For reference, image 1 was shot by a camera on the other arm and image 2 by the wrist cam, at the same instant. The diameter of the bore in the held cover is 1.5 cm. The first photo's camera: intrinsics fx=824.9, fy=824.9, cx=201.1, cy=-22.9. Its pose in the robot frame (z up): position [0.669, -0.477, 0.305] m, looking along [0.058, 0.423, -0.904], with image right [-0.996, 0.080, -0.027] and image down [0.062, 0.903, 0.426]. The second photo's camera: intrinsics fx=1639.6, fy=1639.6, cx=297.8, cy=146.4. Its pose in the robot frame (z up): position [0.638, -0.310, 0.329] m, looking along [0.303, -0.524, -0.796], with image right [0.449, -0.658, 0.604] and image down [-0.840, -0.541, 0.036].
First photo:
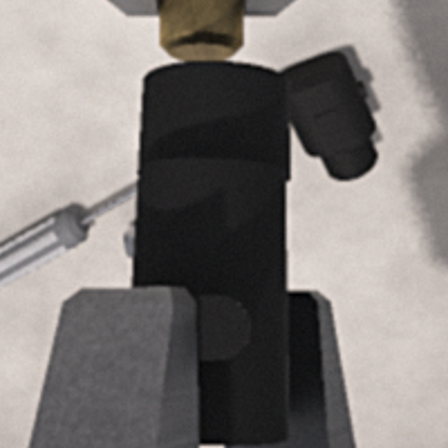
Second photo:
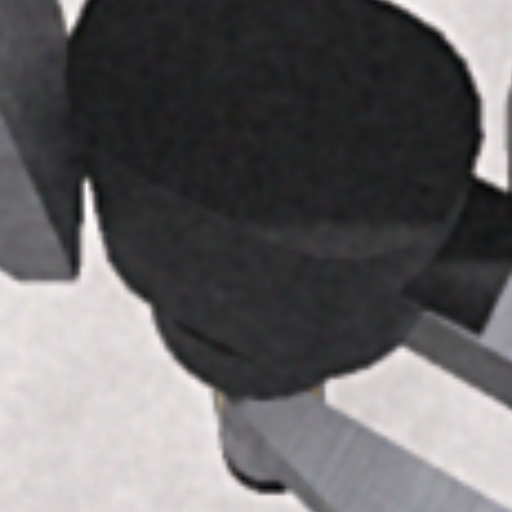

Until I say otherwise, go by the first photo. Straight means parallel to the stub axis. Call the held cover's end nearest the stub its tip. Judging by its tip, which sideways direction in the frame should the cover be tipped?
Left
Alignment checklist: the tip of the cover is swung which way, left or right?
right
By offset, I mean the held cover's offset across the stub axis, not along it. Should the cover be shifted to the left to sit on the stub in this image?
Yes
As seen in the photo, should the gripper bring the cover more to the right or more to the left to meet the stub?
It should bring it more to the left.
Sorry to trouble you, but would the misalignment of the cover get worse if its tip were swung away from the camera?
Yes
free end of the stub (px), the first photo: (201, 53)
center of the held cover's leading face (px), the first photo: (216, 81)
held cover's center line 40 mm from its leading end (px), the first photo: (210, 351)
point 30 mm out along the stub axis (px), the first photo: (201, 242)
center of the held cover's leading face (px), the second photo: (262, 289)
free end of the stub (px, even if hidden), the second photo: (261, 276)
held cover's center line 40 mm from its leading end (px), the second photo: (271, 139)
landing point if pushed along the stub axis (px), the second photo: (263, 303)
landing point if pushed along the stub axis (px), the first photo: (215, 50)
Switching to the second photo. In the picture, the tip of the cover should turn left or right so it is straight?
right
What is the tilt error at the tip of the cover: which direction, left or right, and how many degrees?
Left, 2°
